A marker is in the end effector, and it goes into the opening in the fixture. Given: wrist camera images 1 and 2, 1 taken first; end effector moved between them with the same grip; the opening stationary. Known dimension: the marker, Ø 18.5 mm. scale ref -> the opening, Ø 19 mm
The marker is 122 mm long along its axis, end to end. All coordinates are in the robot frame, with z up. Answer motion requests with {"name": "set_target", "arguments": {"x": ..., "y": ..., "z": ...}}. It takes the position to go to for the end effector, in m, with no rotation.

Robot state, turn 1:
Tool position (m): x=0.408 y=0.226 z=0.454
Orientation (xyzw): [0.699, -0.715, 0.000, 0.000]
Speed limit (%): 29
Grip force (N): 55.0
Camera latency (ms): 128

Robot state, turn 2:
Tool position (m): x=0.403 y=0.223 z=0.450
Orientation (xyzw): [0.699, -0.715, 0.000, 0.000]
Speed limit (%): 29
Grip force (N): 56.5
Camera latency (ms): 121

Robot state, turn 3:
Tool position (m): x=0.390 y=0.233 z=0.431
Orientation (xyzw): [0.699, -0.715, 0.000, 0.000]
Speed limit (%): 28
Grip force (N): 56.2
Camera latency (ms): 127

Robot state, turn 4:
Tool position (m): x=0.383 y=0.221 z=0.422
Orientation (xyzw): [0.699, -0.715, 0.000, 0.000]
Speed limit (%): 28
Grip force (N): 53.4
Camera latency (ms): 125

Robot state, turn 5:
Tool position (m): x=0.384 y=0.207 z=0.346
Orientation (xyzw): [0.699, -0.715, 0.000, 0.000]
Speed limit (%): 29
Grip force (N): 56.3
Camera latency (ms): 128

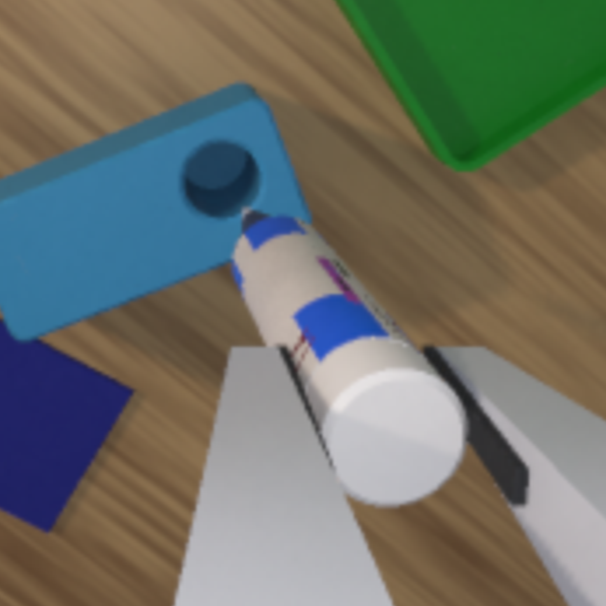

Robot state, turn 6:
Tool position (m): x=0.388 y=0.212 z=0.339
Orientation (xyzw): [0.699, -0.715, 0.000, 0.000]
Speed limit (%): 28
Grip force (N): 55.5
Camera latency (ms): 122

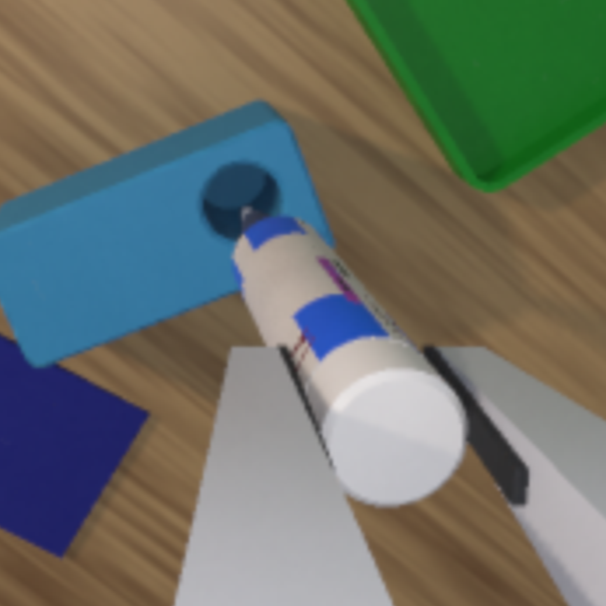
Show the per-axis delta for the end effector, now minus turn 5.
x=0.004 y=0.005 z=-0.007
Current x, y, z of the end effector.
x=0.388 y=0.212 z=0.339
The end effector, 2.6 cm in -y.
{"name": "set_target", "arguments": {"x": 0.388, "y": 0.186, "z": 0.339}}
